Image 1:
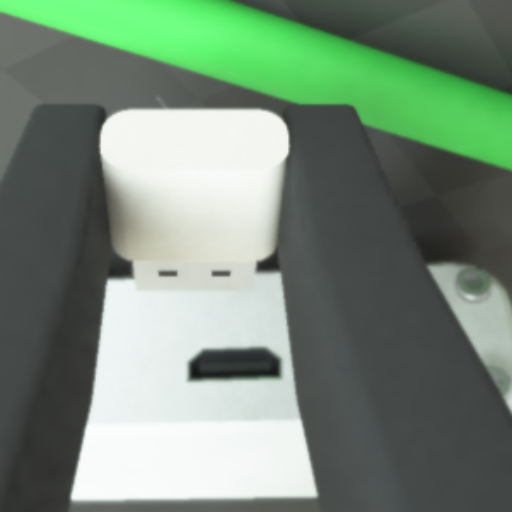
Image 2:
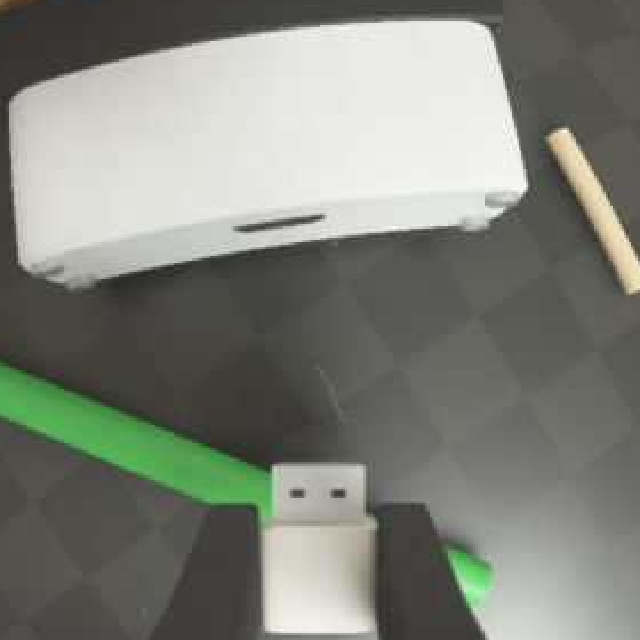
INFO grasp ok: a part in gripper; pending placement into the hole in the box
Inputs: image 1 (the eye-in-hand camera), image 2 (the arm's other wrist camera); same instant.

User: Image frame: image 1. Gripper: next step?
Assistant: Swing the part's rear end 8.3° left, pivoting on its leading end. Move the part 2 mm right and 7 mm away from the camera. Then guide it straight in.

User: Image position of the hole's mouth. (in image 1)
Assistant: [234, 364]

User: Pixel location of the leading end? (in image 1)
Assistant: [194, 275]

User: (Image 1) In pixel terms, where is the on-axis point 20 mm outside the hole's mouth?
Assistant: [218, 302]

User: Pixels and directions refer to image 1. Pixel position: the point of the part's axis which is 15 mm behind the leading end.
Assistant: [194, 204]

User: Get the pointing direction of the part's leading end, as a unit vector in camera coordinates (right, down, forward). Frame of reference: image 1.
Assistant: [0.00, 0.66, 0.75]

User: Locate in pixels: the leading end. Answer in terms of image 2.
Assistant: [318, 463]

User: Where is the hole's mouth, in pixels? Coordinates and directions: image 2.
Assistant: [279, 223]

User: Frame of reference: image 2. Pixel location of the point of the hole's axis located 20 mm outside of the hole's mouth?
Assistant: [297, 341]

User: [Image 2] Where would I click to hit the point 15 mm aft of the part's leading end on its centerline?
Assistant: [318, 557]

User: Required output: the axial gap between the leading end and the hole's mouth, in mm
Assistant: 40

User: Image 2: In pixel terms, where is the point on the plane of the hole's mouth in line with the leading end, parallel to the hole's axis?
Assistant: [280, 212]

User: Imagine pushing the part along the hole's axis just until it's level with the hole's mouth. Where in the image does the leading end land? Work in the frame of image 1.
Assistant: [232, 406]
